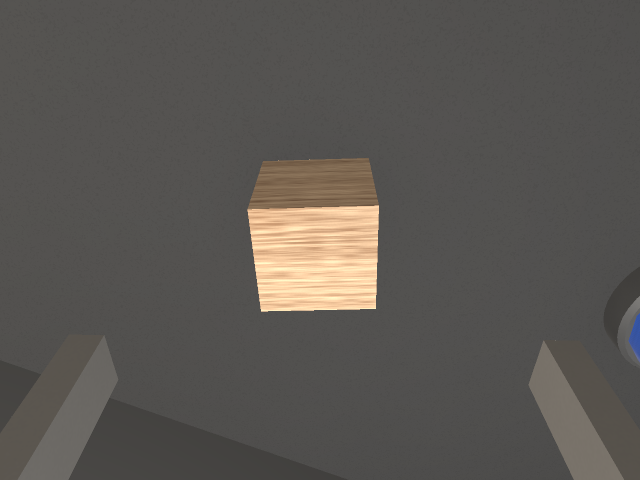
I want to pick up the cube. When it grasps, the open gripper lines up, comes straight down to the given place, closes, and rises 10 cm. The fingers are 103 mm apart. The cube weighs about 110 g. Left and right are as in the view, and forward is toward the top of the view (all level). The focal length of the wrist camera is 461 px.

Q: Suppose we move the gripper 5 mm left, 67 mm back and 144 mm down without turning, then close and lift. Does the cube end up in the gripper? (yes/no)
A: yes

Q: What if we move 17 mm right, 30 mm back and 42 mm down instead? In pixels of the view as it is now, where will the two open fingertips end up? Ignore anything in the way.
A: [226, 332] and [518, 335]

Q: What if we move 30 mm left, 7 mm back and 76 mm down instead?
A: [118, 228] and [379, 231]

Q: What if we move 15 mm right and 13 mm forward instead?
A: [163, 316] and [616, 321]
